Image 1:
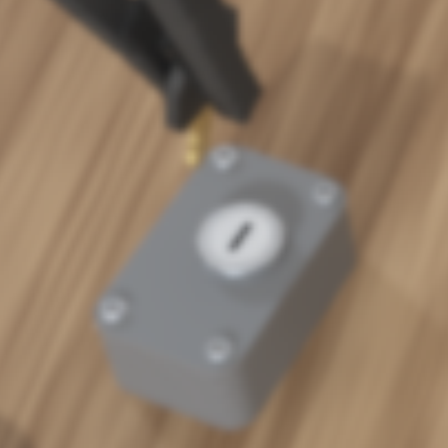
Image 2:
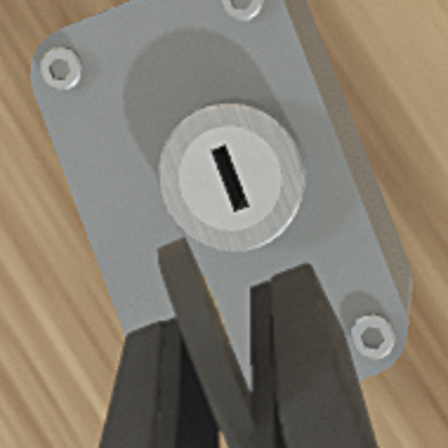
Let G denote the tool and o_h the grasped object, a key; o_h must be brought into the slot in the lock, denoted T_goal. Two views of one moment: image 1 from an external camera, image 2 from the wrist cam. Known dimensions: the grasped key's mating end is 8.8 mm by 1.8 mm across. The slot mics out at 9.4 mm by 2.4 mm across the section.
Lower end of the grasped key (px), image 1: [197, 163]
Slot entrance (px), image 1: [240, 237]
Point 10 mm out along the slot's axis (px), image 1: [234, 212]
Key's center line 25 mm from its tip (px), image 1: [200, 101]
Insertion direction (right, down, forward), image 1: [-0.05, 0.62, 0.78]
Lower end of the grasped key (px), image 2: [209, 307]
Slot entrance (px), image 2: [230, 178]
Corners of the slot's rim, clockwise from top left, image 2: [210, 150], [225, 144], [249, 206], [234, 212]
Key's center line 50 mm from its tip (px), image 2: [232, 414]
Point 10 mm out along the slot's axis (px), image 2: [219, 192]
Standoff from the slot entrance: 38.4 mm
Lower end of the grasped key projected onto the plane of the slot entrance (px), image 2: [250, 233]
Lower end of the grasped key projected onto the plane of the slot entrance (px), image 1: [222, 262]

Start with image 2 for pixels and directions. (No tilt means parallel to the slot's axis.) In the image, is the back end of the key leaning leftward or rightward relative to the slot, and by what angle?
Rightward, 11.0°

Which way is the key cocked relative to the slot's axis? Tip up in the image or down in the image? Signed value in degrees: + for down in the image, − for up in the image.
4.9

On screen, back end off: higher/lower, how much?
Higher, 4.9°

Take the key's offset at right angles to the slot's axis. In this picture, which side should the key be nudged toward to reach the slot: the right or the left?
It should be nudged toward the left.

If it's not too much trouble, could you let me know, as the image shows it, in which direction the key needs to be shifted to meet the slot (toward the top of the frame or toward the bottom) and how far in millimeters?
Toward the top of the frame, 7.8 mm
